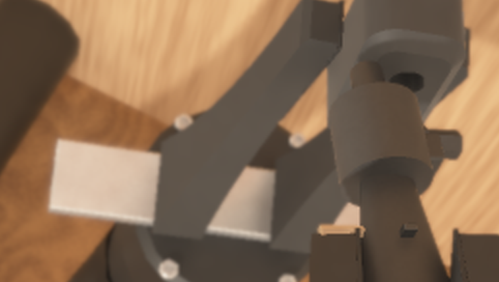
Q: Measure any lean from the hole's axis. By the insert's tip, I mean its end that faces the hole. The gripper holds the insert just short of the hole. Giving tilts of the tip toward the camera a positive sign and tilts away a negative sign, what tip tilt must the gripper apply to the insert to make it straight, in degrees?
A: +3°
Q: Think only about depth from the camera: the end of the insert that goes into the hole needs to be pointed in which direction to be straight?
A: Toward the camera
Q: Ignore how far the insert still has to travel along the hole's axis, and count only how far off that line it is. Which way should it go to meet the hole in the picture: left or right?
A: Right
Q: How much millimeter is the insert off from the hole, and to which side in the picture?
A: 6.7 mm to the left
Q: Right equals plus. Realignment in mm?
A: 6.7 mm
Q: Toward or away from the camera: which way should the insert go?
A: Away from the camera
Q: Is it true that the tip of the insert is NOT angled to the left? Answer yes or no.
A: no
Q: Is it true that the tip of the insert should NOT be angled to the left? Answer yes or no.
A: yes
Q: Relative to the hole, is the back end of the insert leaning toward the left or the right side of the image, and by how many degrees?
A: Toward the right side, 8 degrees
